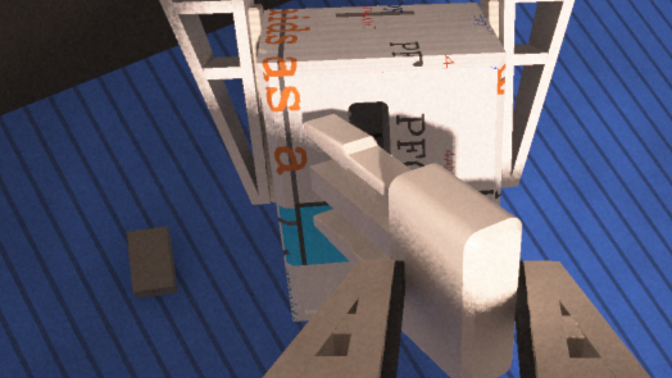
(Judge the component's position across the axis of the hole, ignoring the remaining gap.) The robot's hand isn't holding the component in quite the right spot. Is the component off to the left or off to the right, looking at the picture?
It's off to the left.
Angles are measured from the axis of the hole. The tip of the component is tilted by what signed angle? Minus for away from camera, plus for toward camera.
+1.7°
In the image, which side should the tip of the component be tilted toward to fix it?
Right
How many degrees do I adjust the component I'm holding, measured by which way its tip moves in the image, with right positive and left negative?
28.0°
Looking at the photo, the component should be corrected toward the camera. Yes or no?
No
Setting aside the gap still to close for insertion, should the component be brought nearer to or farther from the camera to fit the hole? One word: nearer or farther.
farther
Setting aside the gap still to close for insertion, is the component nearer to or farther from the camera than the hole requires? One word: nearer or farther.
nearer
